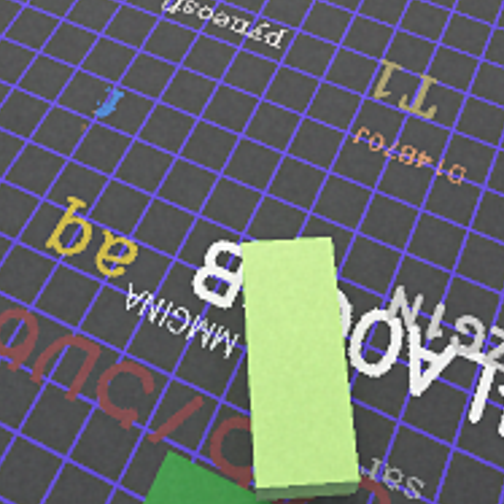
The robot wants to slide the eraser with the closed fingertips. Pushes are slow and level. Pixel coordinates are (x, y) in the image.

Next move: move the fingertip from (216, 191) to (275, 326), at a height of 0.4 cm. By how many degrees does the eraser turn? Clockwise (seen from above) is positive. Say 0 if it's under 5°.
0
